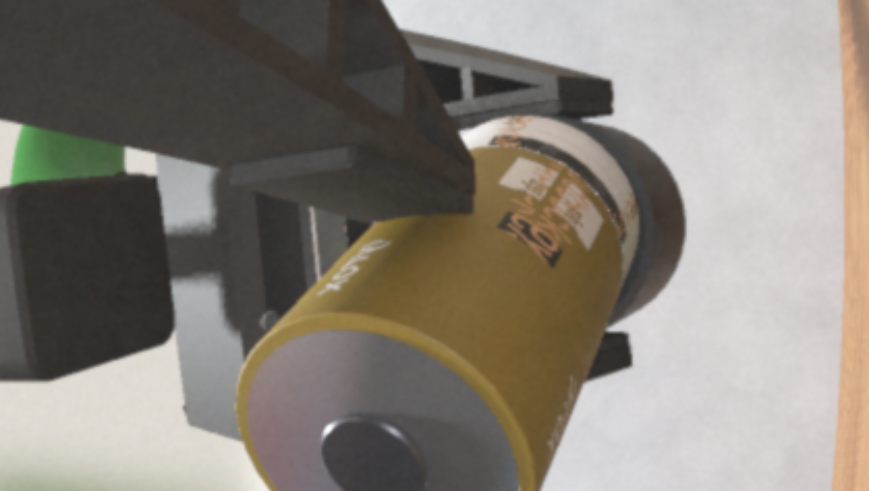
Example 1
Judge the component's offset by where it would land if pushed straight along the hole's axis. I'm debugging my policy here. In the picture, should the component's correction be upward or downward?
Downward

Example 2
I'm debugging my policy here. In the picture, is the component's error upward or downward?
Upward

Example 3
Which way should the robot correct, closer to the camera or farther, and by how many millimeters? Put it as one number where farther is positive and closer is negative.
+2 mm

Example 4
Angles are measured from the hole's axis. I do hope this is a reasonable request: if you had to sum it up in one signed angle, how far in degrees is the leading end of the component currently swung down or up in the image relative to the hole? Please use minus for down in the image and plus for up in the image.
+21.0°

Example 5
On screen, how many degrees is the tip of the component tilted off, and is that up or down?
21.0°, up

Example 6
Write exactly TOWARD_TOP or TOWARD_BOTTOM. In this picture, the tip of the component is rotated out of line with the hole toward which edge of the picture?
TOWARD_TOP
